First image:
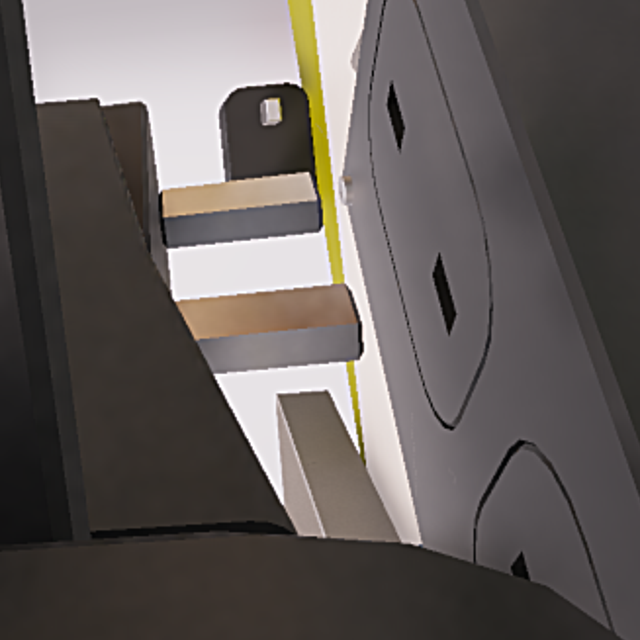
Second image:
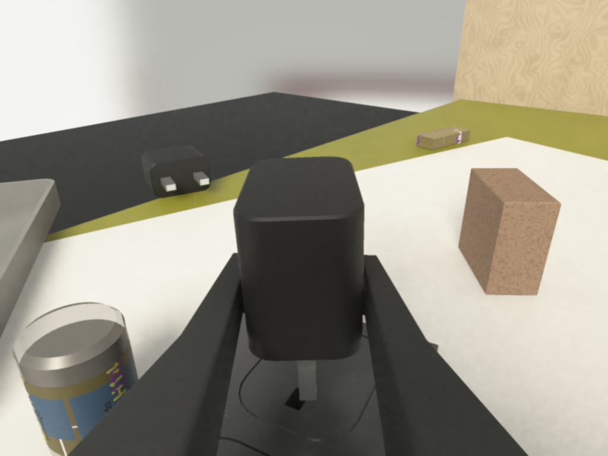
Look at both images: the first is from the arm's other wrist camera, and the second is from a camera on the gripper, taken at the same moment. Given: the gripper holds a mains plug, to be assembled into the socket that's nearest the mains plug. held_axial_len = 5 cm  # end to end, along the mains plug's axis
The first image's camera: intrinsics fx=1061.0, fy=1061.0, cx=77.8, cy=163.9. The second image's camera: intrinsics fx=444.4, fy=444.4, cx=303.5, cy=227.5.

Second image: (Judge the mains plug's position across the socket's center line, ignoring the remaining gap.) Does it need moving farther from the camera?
Yes.
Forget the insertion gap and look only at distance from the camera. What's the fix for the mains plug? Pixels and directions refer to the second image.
Move it away from the camera.
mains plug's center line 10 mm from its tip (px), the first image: (234, 266)
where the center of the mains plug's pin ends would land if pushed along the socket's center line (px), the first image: (433, 246)
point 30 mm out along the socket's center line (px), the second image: (316, 283)
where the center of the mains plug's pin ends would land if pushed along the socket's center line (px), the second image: (308, 387)
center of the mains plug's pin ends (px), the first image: (336, 255)
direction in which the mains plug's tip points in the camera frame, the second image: [0.04, 0.91, 0.42]
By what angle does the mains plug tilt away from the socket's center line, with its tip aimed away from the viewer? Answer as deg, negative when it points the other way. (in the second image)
-1
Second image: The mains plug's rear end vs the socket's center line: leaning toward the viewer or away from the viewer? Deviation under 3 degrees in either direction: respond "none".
none
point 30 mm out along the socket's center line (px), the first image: (125, 226)
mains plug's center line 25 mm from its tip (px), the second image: (304, 280)
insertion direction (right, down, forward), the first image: [0.99, -0.10, -0.07]
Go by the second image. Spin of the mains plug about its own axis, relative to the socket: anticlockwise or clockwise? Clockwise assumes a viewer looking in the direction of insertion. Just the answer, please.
anticlockwise
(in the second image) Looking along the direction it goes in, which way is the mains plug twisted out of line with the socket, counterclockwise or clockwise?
It's twisted 27° counterclockwise out of line.
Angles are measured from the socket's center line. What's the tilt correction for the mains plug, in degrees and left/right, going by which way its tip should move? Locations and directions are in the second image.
2° left
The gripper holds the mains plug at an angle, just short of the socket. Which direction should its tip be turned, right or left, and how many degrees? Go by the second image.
Left, 2 degrees
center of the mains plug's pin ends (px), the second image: (308, 360)
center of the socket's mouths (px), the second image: (315, 371)
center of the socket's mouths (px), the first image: (418, 199)
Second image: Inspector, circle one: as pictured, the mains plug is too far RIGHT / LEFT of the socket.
Left
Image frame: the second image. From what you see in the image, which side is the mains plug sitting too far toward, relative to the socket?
The left
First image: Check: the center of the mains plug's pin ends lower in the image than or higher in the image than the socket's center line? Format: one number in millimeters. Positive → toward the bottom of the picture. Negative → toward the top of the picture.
4.8
